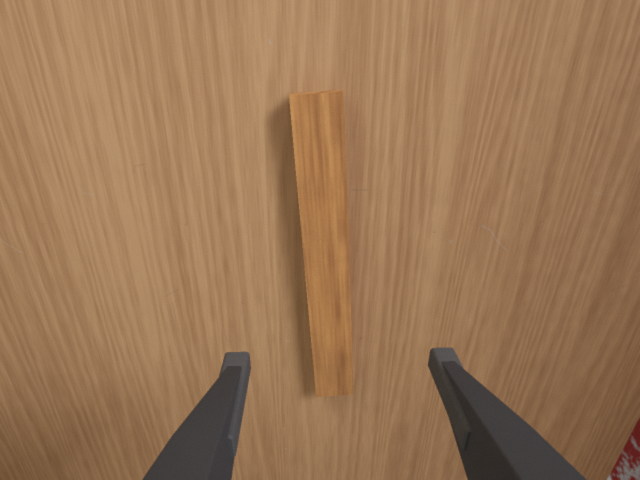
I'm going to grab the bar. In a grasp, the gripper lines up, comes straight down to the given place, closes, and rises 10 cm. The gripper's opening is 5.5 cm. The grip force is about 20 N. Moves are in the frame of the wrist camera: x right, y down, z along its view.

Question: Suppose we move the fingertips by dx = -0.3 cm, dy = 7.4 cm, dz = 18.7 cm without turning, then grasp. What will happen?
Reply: It's held firmly, and lifts cleanly.

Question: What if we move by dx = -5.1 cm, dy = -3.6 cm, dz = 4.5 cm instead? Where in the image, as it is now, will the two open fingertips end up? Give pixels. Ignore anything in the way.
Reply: (150, 241) and (280, 239)

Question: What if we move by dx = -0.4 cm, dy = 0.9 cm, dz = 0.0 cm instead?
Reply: (236, 389) and (414, 385)

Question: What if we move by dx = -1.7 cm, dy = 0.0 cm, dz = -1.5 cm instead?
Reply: (177, 377) and (381, 373)

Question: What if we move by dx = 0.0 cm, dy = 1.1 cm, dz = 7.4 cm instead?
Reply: (277, 336) and (386, 334)
